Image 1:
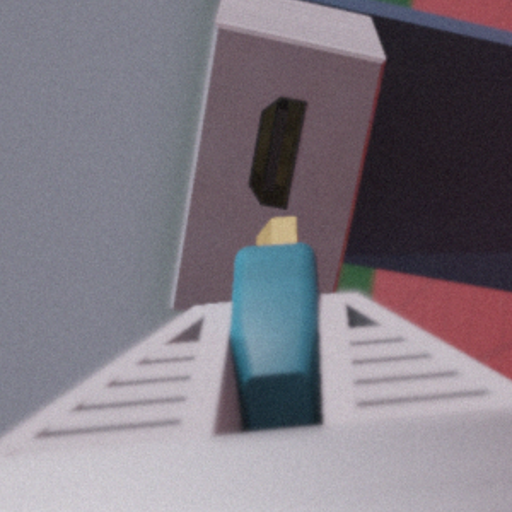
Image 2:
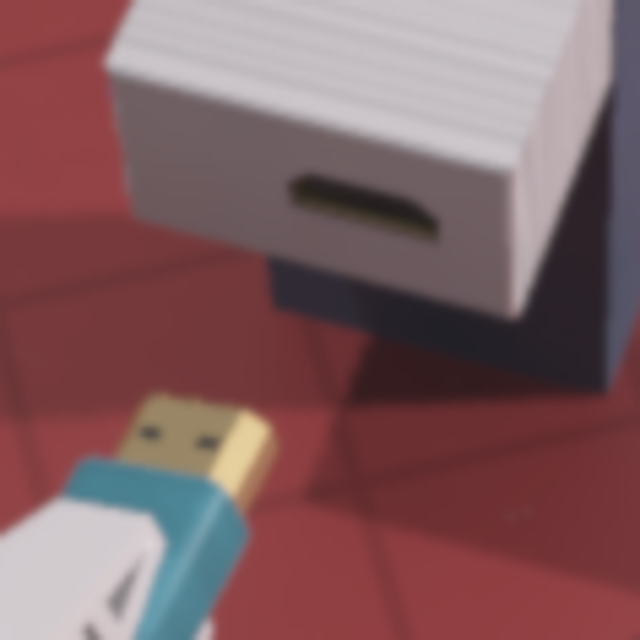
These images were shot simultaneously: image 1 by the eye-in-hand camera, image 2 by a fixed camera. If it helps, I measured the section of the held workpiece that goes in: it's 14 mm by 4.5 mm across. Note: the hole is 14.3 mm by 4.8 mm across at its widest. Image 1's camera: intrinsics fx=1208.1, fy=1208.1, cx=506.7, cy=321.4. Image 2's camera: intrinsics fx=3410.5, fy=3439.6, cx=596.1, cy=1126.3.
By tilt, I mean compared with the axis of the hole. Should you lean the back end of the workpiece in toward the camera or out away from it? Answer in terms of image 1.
toward

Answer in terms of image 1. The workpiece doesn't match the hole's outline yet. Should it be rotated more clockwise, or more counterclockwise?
It should be rotated more clockwise.

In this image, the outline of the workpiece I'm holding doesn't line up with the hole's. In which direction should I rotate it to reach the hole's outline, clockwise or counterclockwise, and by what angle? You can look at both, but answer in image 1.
Clockwise, 16°.

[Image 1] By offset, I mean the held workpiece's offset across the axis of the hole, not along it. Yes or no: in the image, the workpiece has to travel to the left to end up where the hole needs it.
Yes

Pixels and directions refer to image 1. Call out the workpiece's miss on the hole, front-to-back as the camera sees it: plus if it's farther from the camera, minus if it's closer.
+6.8 mm

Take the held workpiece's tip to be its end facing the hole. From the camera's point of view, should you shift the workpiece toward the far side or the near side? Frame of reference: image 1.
The near side
